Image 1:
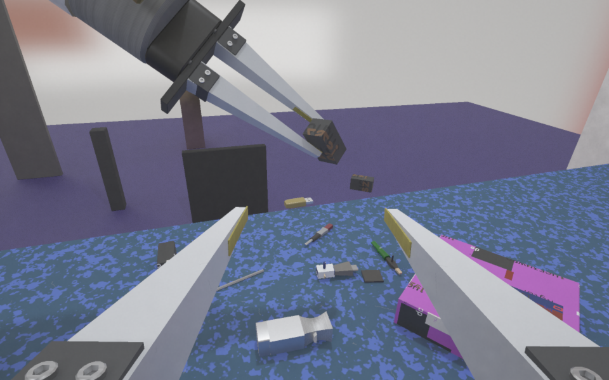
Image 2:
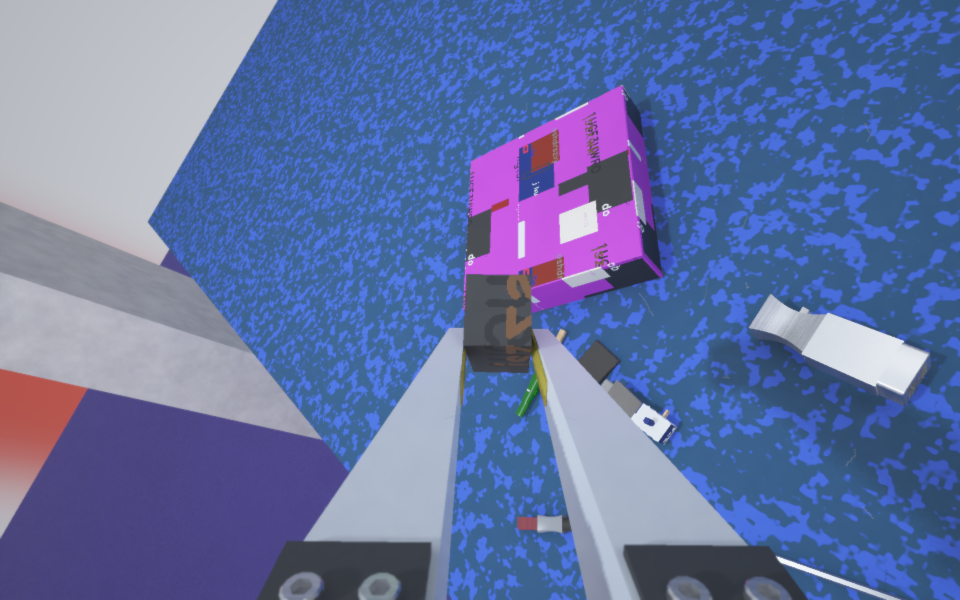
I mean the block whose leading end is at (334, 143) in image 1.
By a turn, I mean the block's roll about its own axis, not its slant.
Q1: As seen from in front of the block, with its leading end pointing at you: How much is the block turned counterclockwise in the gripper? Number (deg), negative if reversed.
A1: -4
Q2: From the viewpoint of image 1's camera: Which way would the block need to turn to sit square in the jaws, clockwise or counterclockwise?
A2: counterclockwise
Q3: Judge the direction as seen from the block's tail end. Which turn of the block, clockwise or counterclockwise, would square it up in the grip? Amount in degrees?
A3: 4° clockwise
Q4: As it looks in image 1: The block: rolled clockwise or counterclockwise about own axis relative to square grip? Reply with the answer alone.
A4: clockwise
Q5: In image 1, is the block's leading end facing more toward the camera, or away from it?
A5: toward
